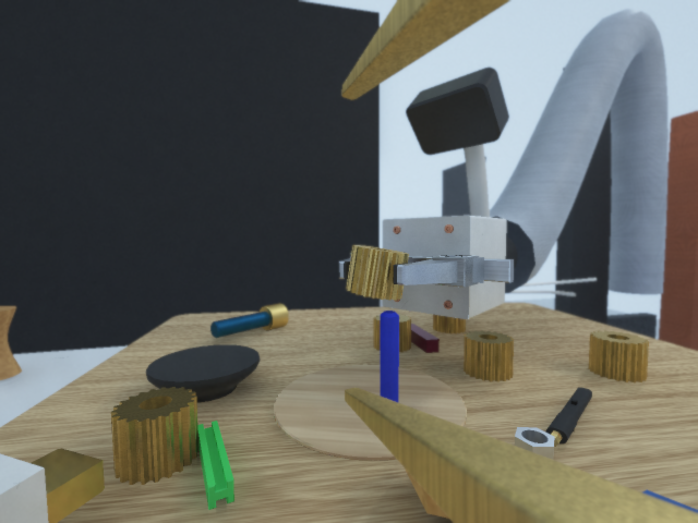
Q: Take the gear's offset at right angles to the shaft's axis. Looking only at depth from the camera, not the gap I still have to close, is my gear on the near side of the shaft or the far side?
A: It's on the far side.
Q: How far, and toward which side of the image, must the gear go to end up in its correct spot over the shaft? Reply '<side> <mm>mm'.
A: right 7.5mm
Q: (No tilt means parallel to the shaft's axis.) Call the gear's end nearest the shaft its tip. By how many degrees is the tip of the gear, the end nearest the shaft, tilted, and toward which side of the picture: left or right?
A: 9° to the left
